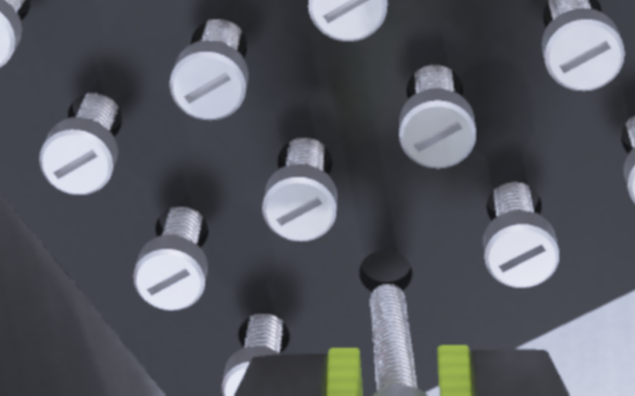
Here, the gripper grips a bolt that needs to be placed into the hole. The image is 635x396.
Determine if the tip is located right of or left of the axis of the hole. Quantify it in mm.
0.2 mm right

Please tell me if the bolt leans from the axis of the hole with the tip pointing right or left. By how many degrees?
3 deg left

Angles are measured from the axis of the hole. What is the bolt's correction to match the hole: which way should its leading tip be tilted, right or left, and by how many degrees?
Right, 3 degrees

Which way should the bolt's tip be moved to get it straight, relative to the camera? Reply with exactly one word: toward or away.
toward

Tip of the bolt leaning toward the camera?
No

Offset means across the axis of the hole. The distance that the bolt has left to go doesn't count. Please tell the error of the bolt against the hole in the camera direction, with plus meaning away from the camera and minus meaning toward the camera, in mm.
+1.1 mm

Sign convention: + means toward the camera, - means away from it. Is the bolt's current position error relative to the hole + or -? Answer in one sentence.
The error is -.
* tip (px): [387, 299]
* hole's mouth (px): [385, 273]
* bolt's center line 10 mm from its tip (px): [394, 364]
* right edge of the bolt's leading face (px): [405, 299]
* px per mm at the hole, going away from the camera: 10.0
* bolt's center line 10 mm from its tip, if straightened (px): [387, 375]
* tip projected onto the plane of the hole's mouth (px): [387, 283]
